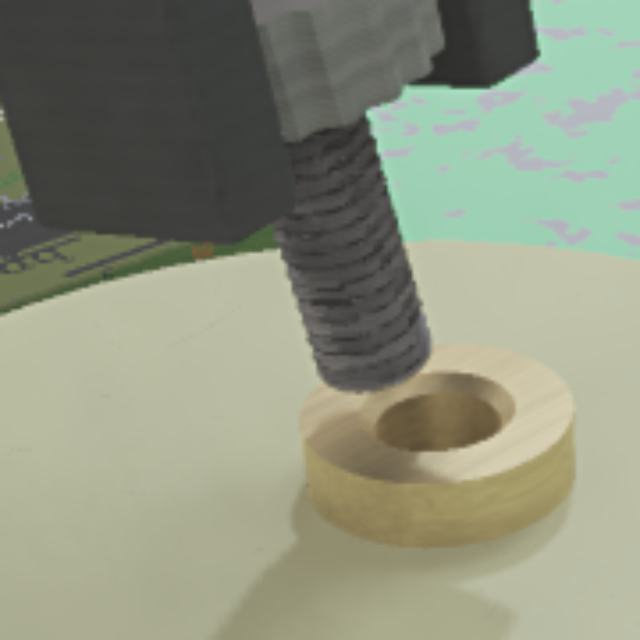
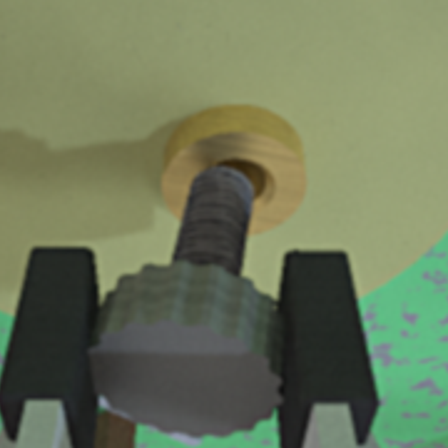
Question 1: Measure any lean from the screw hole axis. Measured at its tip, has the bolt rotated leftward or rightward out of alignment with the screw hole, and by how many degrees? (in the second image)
Rightward, 8°

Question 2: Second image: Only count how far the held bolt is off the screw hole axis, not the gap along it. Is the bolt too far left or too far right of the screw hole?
left

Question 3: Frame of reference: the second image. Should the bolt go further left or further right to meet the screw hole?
right

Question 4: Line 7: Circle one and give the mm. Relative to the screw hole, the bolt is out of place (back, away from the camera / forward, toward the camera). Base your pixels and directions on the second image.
Forward, toward the camera, 5.1 mm

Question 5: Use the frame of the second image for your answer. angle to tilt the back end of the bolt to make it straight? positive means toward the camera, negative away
-6°

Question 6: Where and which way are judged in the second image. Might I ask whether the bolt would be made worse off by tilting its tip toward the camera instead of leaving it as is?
No
